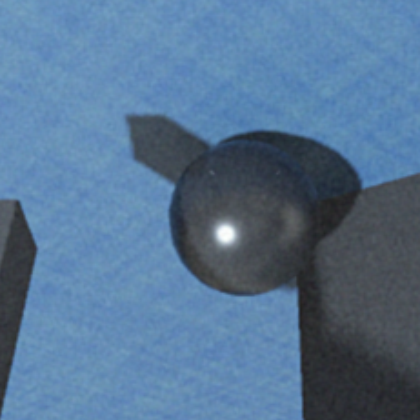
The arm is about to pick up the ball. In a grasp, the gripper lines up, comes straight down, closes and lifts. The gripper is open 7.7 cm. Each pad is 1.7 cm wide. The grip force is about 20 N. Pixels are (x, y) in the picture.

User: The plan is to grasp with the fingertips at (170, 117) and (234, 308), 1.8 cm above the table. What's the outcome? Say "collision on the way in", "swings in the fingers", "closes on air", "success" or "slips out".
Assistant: success
